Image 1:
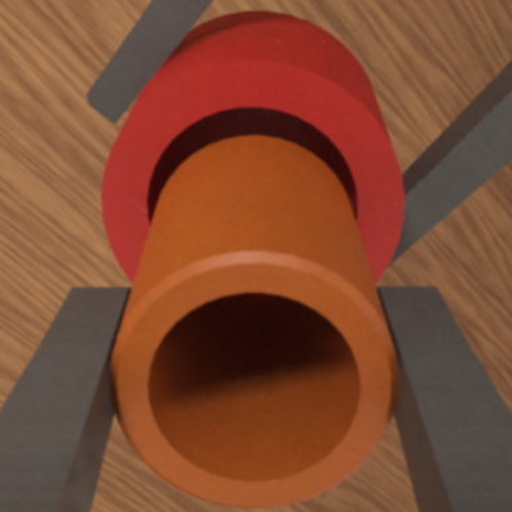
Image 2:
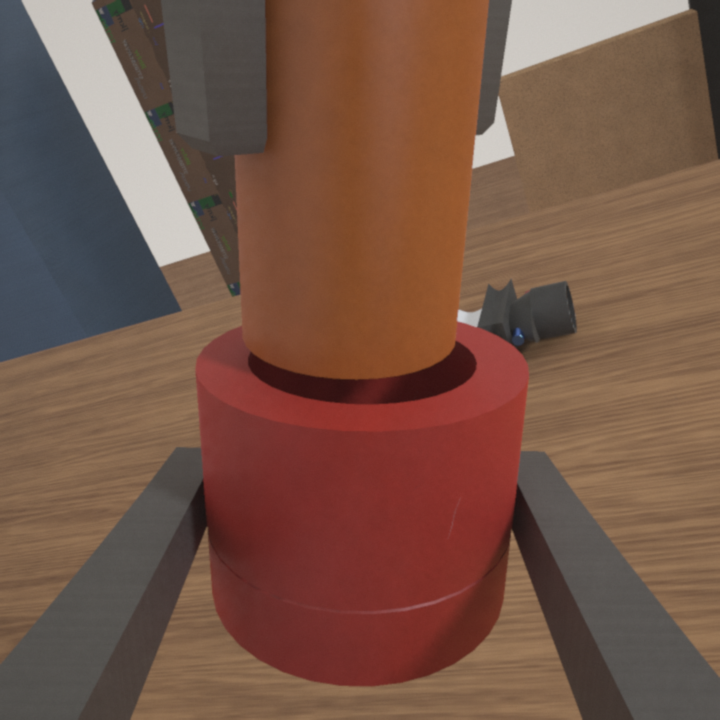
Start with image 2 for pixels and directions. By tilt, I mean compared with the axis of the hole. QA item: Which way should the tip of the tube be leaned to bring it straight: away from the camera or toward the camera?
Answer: The tip should be leaned 4° toward the camera.

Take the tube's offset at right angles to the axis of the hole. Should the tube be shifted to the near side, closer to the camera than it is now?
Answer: Yes

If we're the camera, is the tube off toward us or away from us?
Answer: away from us

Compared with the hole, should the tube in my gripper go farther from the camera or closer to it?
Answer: It should go closer to the camera.

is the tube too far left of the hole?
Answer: yes

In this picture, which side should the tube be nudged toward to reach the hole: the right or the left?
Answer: It should be nudged toward the right.
